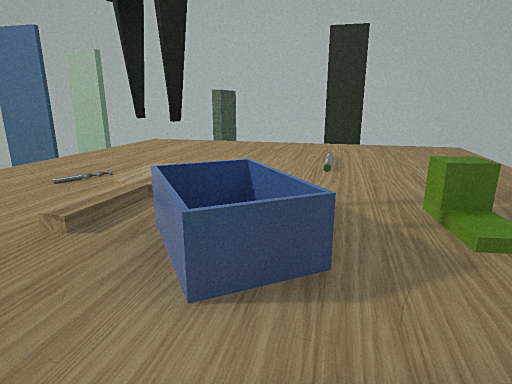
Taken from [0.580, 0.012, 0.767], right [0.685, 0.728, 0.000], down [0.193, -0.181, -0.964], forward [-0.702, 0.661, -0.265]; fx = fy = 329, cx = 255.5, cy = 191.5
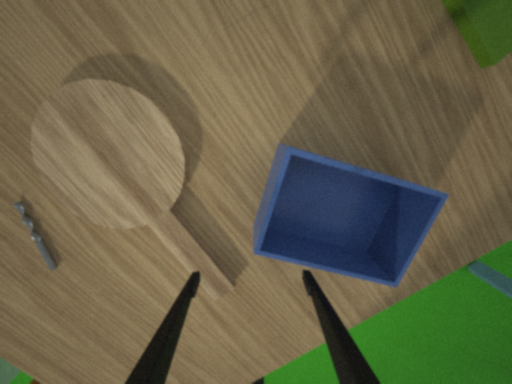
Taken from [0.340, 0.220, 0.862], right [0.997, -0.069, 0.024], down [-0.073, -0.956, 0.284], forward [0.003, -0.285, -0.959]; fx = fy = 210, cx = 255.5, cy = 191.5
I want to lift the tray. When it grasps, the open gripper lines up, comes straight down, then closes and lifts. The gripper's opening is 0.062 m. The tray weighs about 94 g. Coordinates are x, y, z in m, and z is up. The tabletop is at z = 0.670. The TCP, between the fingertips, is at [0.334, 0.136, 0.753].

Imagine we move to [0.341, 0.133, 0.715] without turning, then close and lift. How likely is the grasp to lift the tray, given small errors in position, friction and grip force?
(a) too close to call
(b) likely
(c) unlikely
a

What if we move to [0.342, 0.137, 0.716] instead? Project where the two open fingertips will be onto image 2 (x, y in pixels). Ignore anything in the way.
[221, 241] and [301, 240]

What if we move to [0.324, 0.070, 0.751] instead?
[200, 353] and [287, 351]
